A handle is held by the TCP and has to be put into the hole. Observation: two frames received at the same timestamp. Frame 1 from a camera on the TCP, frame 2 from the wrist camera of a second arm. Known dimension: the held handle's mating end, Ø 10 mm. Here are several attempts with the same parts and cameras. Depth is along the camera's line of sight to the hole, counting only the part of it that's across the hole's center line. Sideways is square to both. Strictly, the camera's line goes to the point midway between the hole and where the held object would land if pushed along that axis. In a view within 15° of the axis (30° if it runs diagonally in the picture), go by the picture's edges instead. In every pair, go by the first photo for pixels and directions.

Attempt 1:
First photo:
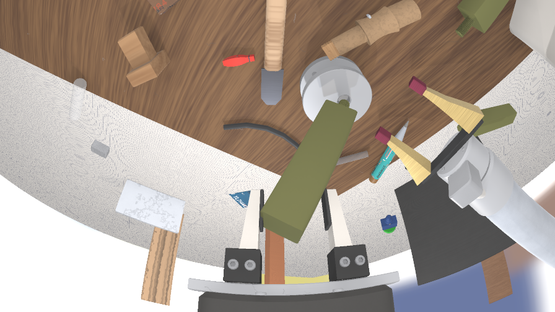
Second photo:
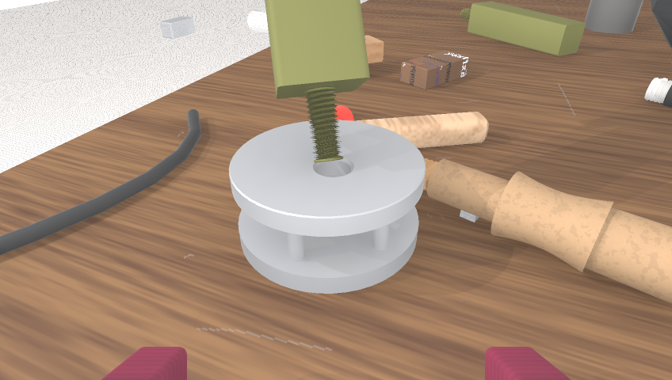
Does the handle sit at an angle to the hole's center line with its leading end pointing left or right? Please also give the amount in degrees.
24.5 deg right

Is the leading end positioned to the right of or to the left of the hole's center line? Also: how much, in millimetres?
1 mm left

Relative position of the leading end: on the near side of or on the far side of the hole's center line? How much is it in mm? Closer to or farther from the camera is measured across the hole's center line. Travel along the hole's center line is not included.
1 mm to the far side
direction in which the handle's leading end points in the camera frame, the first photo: [0.47, -0.69, 0.55]

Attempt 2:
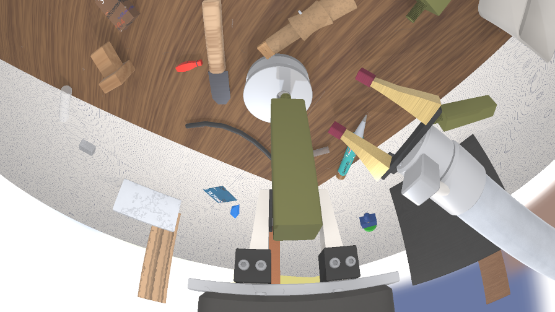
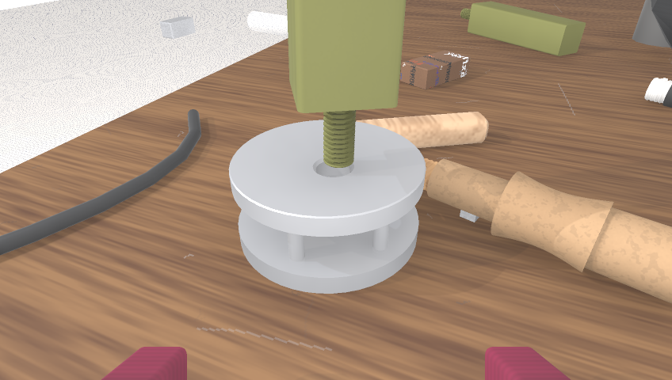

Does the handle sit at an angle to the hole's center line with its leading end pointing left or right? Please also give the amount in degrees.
0.8 deg left

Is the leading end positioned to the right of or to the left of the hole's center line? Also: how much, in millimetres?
2 mm right

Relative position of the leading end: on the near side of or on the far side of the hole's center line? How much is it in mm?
1 mm to the near side
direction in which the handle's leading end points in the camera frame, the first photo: [-0.01, -0.76, 0.65]

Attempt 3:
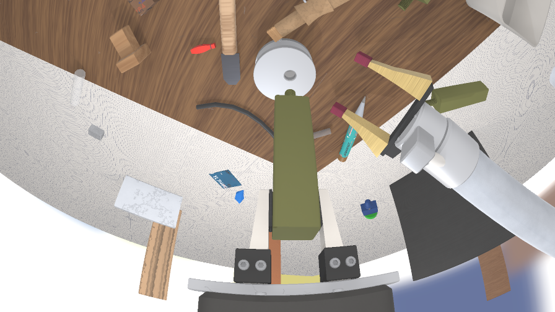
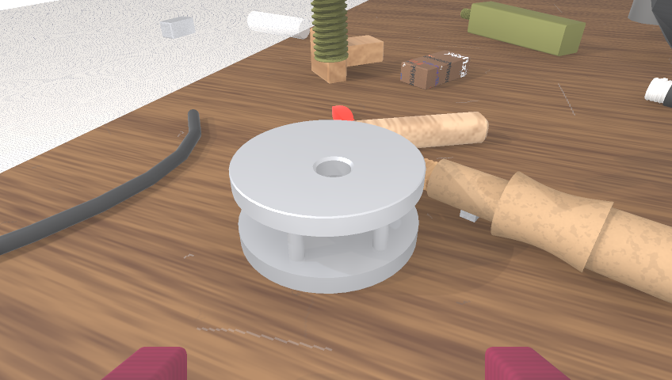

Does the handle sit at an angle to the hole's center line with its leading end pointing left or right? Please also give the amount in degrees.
1.6 deg right

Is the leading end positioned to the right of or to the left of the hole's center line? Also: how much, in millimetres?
2 mm left

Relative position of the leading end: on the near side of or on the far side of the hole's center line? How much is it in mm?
0 mm
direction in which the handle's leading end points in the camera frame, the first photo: [0.02, -0.79, 0.61]
